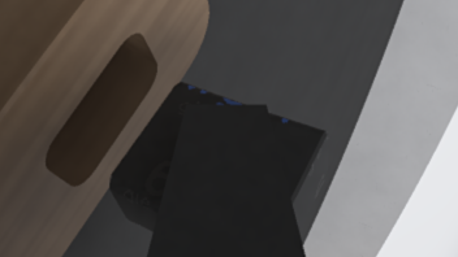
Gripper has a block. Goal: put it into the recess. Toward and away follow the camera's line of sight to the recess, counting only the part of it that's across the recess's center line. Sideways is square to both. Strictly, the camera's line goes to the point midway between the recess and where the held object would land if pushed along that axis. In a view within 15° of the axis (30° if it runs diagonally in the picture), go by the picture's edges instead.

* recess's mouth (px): [106, 113]
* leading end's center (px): [153, 150]
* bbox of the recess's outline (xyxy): [37, 23, 162, 191]
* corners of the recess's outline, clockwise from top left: [136, 23], [162, 72], [80, 191], [37, 162]
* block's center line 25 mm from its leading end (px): [299, 208]
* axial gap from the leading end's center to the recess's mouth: 0.010 m
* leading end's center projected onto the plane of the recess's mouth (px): [105, 121]
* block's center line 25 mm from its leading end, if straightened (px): [294, 226]
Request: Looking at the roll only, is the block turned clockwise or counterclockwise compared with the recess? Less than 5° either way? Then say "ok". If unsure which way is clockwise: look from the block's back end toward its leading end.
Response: clockwise
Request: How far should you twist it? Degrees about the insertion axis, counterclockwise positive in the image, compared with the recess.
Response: +13
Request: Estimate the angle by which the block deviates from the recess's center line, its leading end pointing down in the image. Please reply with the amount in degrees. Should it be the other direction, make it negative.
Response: 6
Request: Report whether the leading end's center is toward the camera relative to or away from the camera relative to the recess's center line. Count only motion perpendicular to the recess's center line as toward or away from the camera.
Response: away
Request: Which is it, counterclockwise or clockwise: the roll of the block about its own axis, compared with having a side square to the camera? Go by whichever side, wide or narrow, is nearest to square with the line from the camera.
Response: clockwise
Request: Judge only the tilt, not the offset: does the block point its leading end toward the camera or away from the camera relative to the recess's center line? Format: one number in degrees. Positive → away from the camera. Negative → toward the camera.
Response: 6
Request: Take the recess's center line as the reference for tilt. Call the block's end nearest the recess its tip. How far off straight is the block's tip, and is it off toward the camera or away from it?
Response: 6°, away from the camera
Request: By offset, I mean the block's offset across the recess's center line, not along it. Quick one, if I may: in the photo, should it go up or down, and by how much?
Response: Up, 1 mm
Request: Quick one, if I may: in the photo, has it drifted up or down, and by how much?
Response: Down, 1 mm
